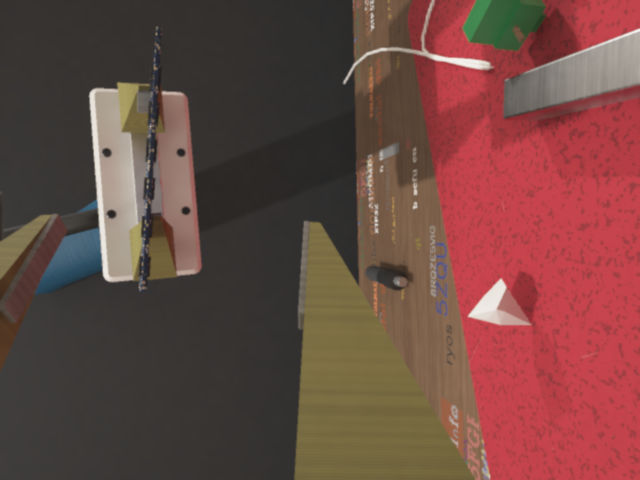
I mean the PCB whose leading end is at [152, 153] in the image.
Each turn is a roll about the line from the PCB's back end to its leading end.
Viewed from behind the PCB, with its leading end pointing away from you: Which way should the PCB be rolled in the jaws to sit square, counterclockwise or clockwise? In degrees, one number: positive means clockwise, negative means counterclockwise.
7
